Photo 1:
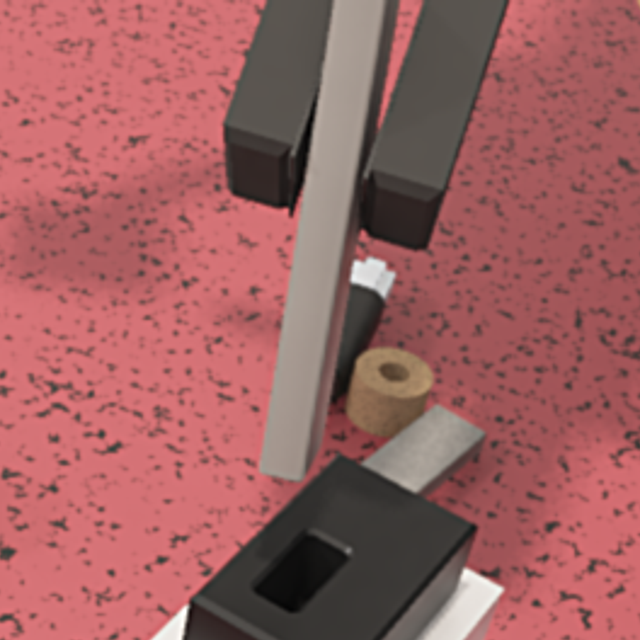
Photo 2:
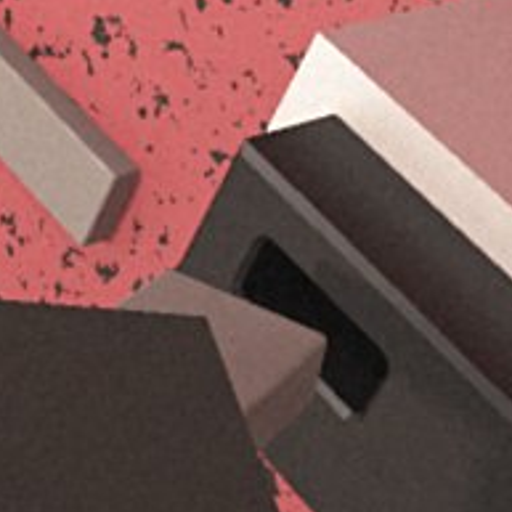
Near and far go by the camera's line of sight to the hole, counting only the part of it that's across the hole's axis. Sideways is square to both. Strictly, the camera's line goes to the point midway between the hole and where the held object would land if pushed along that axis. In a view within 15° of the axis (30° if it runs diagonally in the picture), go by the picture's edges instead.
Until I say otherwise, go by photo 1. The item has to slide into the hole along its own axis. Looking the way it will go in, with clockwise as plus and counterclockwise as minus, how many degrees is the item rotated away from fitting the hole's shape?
-17°
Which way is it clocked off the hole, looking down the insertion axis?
Counterclockwise
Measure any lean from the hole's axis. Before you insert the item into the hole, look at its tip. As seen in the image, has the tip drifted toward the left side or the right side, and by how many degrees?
The right side, 3 degrees
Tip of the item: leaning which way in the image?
Right
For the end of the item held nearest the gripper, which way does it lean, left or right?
left
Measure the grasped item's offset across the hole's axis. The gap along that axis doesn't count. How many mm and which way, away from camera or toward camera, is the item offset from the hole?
4 mm away from the camera.
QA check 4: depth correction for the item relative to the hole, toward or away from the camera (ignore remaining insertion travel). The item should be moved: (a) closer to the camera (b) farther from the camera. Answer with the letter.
a
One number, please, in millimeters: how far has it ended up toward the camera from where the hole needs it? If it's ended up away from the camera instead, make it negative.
-4 mm
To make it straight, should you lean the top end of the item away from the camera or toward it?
toward
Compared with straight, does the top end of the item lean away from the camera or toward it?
away
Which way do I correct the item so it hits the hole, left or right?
right
